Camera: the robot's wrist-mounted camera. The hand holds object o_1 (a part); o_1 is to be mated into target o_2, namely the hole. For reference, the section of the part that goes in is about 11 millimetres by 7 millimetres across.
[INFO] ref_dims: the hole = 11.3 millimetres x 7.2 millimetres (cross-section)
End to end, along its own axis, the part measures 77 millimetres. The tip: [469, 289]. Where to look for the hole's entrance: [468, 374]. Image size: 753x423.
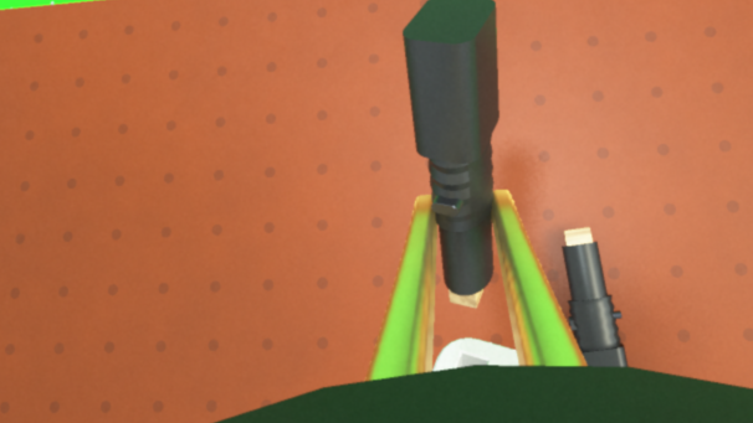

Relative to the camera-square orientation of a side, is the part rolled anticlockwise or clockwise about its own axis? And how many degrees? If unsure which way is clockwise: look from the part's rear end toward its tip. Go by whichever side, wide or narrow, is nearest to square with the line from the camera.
21° clockwise
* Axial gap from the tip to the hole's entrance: 18.1 mm
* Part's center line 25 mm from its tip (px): [464, 217]
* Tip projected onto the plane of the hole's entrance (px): [469, 333]

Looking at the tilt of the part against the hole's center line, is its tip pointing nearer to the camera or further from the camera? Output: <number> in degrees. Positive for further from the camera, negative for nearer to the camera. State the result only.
-1
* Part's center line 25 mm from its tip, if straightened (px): [470, 218]

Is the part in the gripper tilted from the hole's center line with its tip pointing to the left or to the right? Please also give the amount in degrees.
3° right

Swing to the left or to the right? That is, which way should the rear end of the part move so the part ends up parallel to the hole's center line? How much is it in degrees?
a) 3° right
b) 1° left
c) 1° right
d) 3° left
a
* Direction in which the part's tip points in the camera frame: [0.07, 0.84, 0.54]

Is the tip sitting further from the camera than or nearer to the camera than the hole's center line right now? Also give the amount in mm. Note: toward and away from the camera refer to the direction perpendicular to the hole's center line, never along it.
12.1 mm further

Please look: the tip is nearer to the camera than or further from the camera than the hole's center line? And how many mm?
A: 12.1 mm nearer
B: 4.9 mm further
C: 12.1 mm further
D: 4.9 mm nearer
C

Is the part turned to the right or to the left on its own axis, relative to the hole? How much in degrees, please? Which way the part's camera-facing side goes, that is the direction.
0°

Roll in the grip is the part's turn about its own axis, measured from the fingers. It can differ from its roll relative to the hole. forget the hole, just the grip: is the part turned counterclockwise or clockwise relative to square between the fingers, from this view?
clockwise

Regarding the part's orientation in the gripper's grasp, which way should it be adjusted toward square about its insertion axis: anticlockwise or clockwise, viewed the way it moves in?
Anticlockwise
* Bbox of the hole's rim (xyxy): [447, 351, 488, 398]
